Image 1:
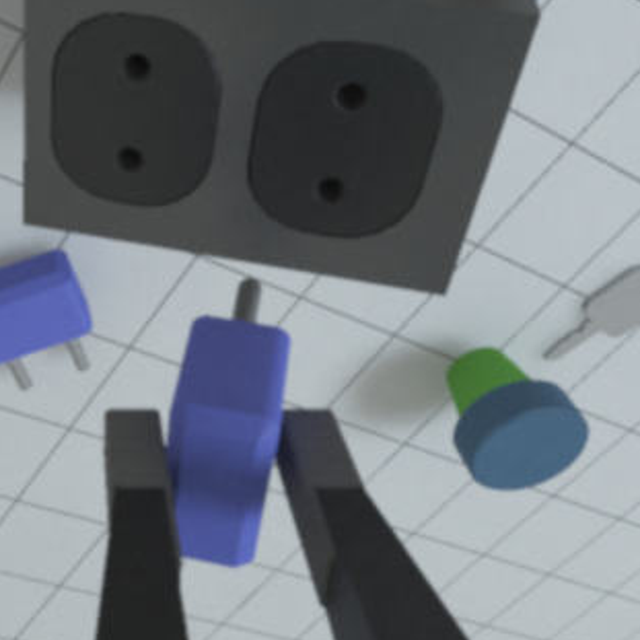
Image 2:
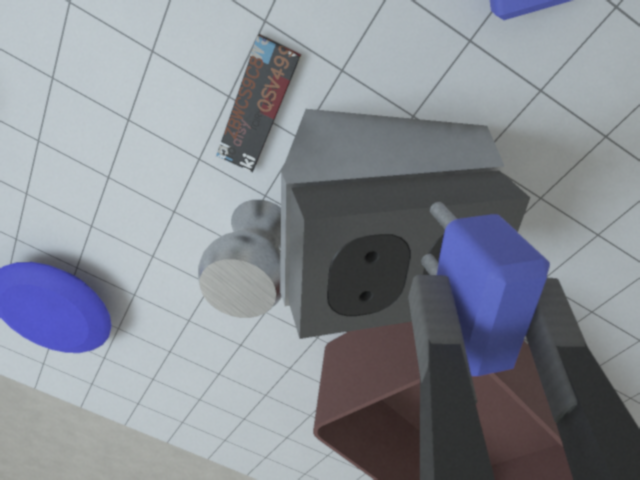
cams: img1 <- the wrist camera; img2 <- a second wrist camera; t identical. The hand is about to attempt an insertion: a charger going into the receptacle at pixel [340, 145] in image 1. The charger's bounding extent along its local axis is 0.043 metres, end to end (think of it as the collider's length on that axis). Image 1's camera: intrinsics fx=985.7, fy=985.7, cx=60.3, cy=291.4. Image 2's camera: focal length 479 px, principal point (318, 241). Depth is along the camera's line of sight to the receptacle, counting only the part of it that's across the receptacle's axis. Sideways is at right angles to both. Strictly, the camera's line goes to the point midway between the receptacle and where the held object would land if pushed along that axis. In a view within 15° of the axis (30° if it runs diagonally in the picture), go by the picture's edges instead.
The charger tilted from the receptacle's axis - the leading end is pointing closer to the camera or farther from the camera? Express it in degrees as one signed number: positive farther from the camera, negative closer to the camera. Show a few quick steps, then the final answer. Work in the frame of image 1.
If it were straight, the charger would be seen about 39° from end-on
It's seen about 41° from end-on
Its tail end leans 41 - 39 = 2° farther from the camera, so its leading end points closer to the camera
Final answer: -2
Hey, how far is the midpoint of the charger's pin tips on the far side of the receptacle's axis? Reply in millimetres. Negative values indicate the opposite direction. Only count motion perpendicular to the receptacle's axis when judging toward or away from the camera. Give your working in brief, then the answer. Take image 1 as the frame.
Image 1: leading end at (244, 325), receptacle at (340, 145)
Image 2: leading end at (431, 234), receptacle at (368, 277)
Let g be the gap along the axis, d the offset away from image 1's camera, and s the offset to the right in image 1
s ≈ -12.5 mm
In image 1 it looks 33.6 mm out along the axis: 0.47 g + 0.88 d + 0.06 s = 33.6
In image 2 it looks -3.2 mm out along the axis: 0.72 g - 0.64 d - 0.28 s = -3.2
Solving: g = 17.2 mm, d = 29.8 mm
Final answer: 29.8
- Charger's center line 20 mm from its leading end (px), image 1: (230, 400)
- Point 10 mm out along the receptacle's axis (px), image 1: (337, 173)
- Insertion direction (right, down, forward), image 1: [0.25, -0.59, 0.77]
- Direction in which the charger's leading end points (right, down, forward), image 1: [0.26, -0.62, 0.74]
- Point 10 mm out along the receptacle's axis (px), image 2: (378, 295)
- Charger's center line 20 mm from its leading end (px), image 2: (463, 273)
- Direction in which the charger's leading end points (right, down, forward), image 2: [-0.25, -0.55, 0.79]
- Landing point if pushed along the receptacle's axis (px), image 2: (409, 204)
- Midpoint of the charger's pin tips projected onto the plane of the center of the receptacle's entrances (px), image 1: (254, 271)
